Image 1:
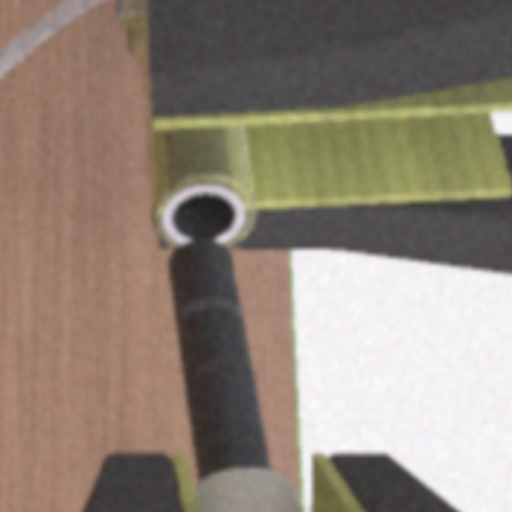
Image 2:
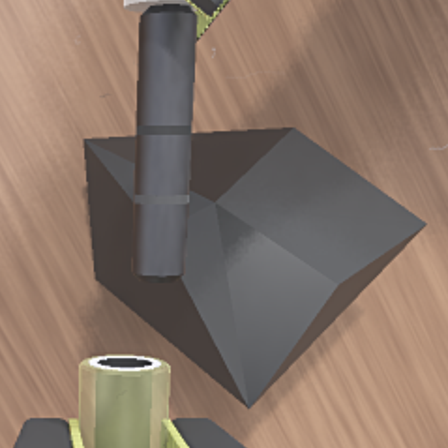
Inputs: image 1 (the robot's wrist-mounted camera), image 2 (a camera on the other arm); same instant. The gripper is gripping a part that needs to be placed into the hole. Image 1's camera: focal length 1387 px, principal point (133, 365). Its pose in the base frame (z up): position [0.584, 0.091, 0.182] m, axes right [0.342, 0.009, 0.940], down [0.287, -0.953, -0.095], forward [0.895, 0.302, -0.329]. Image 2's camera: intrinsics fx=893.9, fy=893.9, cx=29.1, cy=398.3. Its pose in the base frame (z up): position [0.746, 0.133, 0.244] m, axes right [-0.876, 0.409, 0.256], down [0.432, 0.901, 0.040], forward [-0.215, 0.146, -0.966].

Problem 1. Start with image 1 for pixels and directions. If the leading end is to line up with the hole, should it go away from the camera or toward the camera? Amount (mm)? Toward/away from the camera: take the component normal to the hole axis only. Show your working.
Image 1: leading end at (199, 255), hole at (204, 217)
Image 2: leading end at (157, 280), hole at (124, 362)
Let g be the gap along the axis, d the offset away from image 1's camera, and s the offset to the right in image 1
s ≈ -0.9 mm
In image 1 it looks 3.7 mm out along the axis: 0.67 g + 0.74 d = 3.7
In image 2 it looks 9.9 mm out along the axis: 0.98 g - 0.03 d - 0.19 s = 9.9
Solving: g = 9.8 mm, d = -3.9 mm
=> 3.9 mm away
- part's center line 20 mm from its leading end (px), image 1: (224, 412)
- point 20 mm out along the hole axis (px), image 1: (219, 359)
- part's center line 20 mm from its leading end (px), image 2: (164, 103)
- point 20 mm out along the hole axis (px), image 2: (129, 191)
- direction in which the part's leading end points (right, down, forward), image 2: [0.00, 0.96, 0.27]
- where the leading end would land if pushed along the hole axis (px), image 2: (154, 361)
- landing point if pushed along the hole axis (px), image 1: (192, 189)
